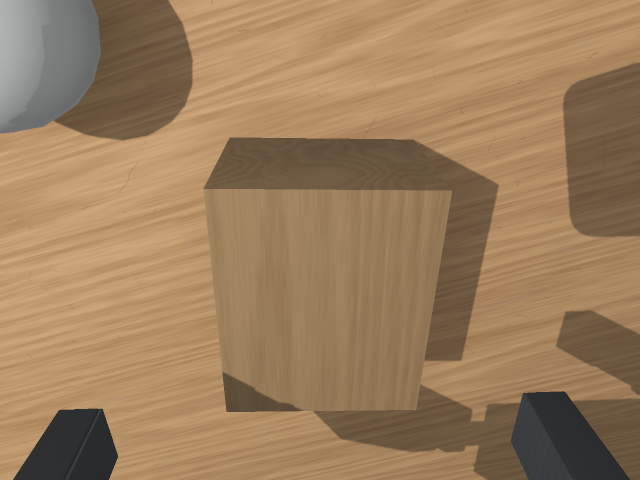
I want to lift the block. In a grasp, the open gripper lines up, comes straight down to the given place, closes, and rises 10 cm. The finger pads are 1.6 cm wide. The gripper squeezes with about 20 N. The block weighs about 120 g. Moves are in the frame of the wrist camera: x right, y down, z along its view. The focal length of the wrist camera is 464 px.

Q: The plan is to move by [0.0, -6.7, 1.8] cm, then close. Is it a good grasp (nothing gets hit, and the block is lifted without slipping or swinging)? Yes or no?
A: Yes

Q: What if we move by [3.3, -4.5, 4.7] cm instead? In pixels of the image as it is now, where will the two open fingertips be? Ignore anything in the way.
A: [271, 239] and [553, 231]

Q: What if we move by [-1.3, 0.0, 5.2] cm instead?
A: [141, 370] and [417, 361]
